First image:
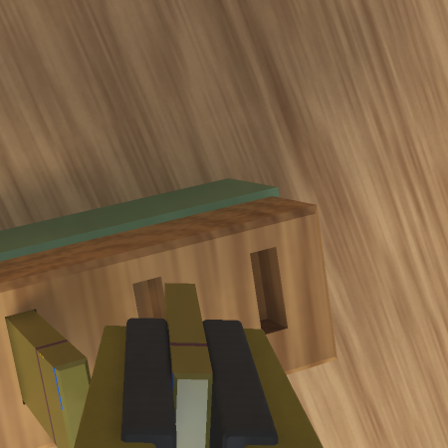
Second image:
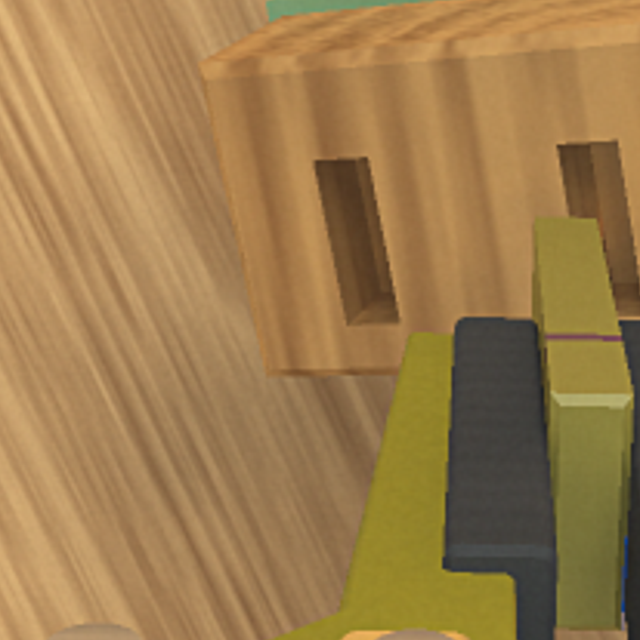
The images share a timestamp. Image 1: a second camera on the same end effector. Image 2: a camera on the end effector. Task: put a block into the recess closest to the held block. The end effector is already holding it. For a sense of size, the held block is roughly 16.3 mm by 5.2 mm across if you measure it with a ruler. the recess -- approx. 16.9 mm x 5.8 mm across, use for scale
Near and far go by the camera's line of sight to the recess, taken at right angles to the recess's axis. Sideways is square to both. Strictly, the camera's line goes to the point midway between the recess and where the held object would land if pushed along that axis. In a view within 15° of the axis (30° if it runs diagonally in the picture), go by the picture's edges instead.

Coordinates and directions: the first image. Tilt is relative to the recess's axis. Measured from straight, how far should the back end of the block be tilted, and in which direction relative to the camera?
14°, away from the camera
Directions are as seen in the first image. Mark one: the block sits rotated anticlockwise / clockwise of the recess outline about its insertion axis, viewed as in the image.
clockwise
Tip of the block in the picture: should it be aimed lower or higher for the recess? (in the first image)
lower
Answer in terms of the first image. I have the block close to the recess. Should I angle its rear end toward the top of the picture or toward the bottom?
Top
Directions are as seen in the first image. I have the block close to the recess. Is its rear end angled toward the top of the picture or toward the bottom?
Bottom
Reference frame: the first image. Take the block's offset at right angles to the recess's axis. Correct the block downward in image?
Yes
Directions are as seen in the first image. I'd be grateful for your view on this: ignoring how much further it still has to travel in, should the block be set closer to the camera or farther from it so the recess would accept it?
farther
